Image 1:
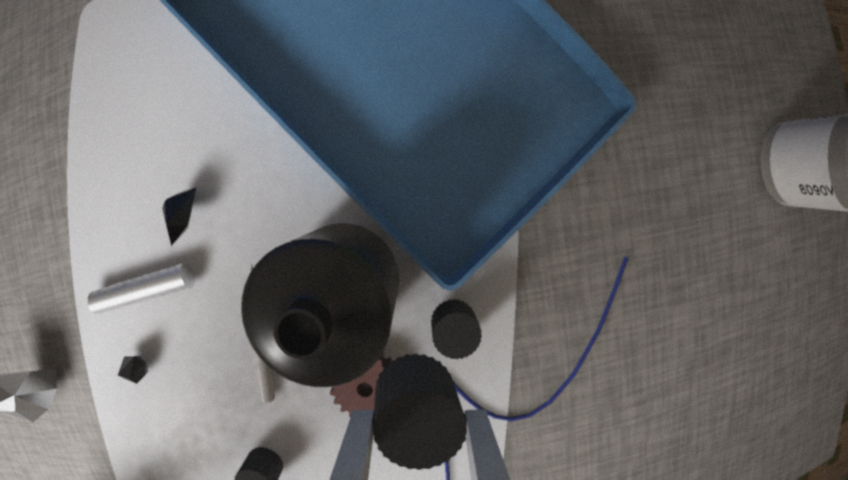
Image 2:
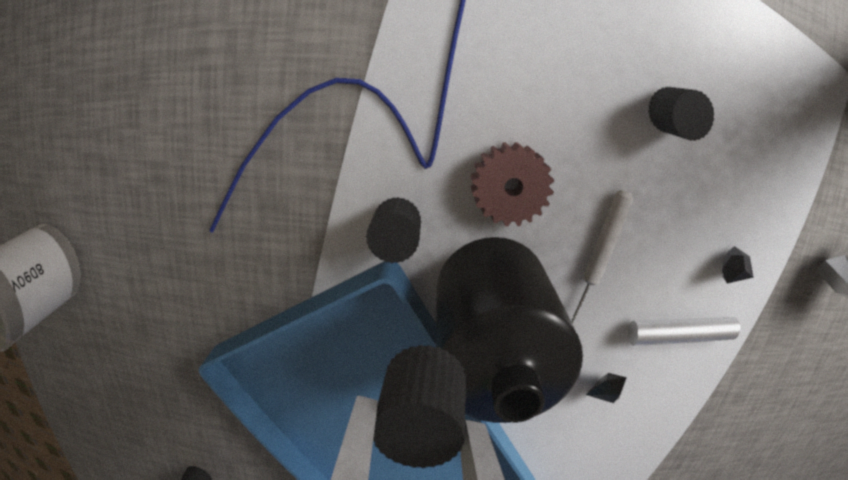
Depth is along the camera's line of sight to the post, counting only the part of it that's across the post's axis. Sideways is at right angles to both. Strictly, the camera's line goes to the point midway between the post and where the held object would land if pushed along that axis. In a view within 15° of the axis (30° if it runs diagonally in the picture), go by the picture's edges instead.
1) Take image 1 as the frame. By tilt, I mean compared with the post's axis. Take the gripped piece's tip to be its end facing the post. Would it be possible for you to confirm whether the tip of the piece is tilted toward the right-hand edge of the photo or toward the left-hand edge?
It is tilted toward the left-hand edge.
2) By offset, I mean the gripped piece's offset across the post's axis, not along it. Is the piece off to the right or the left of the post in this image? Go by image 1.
The right
